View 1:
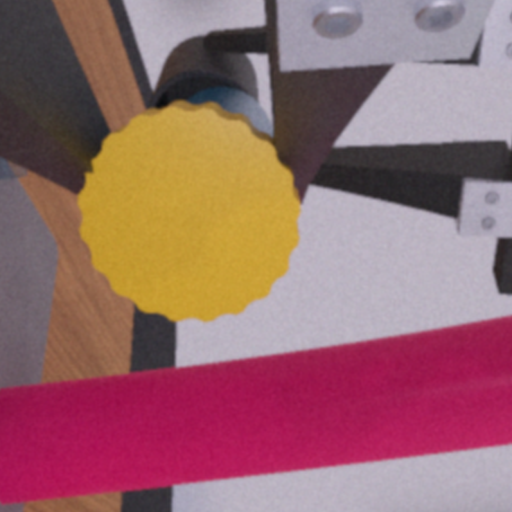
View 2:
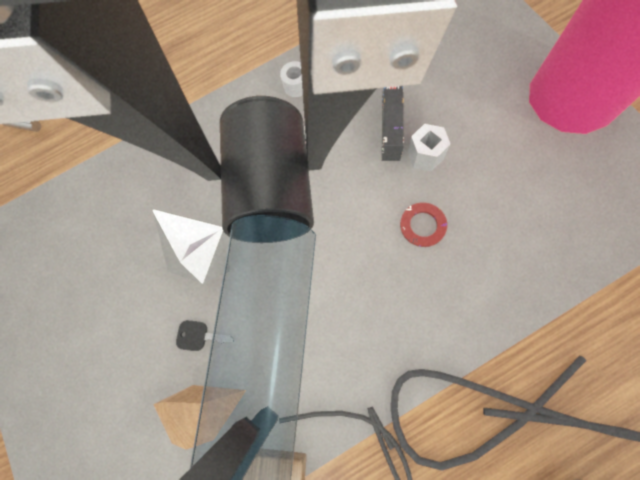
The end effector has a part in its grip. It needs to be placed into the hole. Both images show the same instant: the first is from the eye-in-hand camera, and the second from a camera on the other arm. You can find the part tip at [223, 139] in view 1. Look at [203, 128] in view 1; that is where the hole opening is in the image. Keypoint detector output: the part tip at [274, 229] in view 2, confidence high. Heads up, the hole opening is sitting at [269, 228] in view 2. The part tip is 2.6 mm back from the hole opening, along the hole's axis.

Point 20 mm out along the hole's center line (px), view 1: [200, 154]
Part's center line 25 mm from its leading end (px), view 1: [217, 154]
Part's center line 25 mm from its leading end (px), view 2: [264, 306]
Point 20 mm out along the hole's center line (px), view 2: [272, 286]
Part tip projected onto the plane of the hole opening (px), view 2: [274, 222]
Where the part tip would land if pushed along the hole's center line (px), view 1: [223, 136]
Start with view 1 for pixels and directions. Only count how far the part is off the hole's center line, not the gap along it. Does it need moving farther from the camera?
No.
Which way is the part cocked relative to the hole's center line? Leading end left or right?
Right
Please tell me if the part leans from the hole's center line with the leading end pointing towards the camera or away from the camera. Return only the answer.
Away
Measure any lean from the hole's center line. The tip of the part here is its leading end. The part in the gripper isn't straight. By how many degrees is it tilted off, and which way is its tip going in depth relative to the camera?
11.0°, tip away from the camera
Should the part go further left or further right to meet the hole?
left
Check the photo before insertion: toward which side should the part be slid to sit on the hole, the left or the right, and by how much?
The left, 5.6 mm
